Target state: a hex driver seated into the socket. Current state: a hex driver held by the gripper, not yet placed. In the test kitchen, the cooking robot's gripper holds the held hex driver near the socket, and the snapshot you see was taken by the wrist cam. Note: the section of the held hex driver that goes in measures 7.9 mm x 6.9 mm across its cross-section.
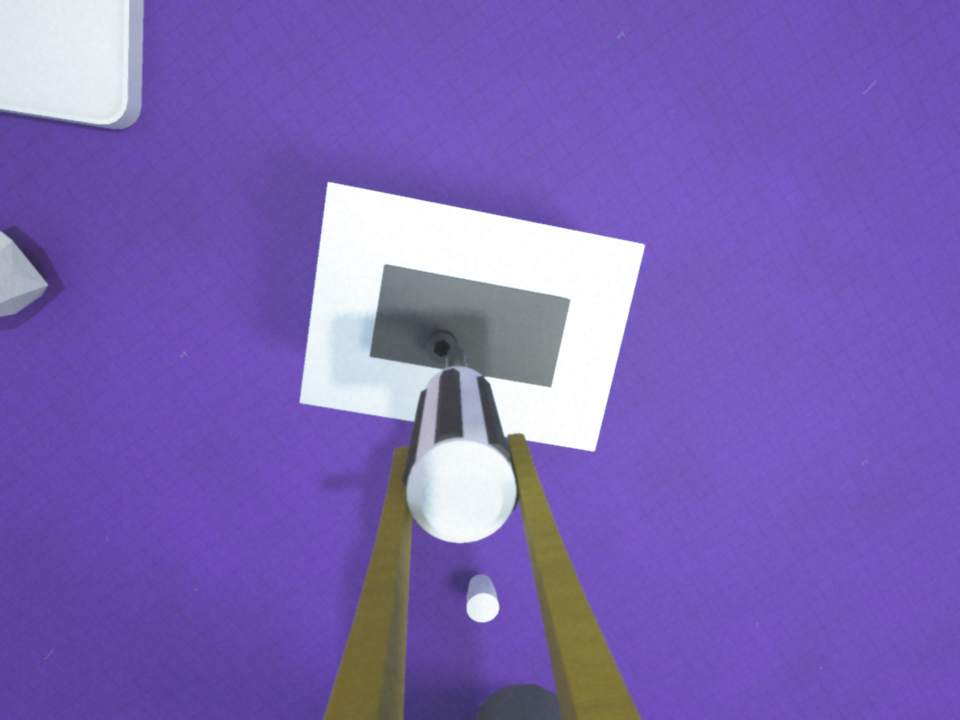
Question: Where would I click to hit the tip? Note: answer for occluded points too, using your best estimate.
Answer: [455, 354]
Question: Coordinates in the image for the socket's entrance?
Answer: [442, 348]
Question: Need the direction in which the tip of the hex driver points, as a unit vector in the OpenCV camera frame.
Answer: [-0.05, -0.21, 0.98]
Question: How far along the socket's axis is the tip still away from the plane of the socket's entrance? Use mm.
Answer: Unclear when looking along the axis: about 7 to 33 mm. A side view would help.
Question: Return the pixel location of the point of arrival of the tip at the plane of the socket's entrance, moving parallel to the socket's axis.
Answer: [455, 347]
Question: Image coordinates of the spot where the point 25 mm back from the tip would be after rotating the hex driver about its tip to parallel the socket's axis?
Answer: [456, 367]
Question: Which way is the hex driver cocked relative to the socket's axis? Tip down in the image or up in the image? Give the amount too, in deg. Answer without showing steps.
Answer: 0.0°
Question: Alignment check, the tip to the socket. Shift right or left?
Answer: Left
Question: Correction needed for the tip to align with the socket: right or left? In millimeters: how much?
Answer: 6.3 mm left
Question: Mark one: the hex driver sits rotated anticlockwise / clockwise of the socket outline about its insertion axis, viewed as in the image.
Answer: anticlockwise
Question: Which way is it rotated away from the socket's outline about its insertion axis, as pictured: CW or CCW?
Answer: CCW
